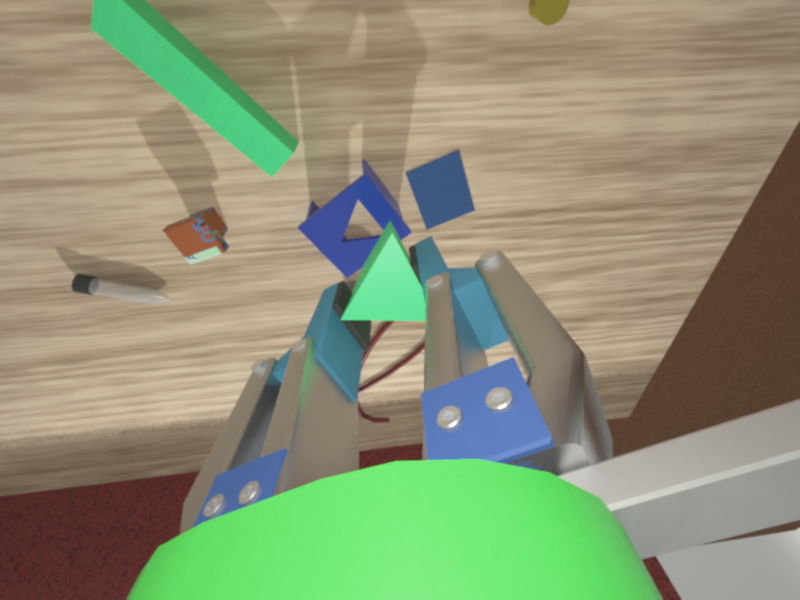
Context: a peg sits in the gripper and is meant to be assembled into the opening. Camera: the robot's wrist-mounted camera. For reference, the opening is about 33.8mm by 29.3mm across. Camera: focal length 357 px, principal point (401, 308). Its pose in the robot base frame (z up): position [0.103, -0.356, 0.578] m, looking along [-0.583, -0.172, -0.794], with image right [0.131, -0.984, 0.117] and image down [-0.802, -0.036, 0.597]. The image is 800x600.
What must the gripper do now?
Tilt the peg's tail end 3 degrees right and 21 degrees to the far side, pivoting on its tip. Roll it 8 degrees counterclockwise, as seen from its tail end. Shift the peg 15 mm left and 5 mm to the near side. Then push it straight in.
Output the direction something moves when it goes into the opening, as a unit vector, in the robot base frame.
[0.00, 0.00, -1.00]
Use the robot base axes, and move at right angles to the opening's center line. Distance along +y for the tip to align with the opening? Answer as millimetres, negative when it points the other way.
16
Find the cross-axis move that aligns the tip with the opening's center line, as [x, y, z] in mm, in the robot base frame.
[1.9, 16.3, 0.0]
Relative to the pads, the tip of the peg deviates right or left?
left
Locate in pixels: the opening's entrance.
(362, 226)
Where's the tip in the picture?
(389, 250)
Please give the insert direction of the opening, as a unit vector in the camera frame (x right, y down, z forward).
[-0.12, -0.60, 0.79]
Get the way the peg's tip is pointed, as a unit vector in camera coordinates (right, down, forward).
[-0.04, -0.27, 0.96]
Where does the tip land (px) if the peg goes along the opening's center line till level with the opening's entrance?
(385, 231)
